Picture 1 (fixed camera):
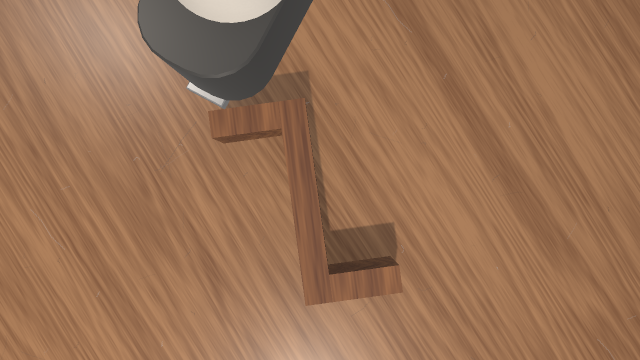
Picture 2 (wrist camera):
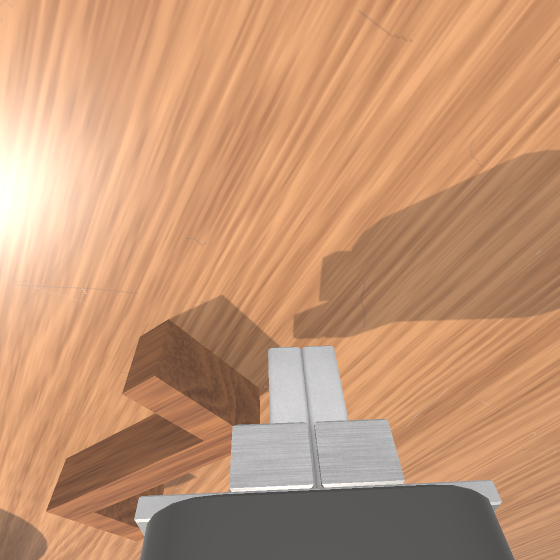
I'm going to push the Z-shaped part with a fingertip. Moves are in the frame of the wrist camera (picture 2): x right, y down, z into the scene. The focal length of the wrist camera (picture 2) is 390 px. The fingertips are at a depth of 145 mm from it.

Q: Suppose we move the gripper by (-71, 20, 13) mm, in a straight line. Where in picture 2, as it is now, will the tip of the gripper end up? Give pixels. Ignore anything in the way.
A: (123, 399)

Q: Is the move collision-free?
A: No
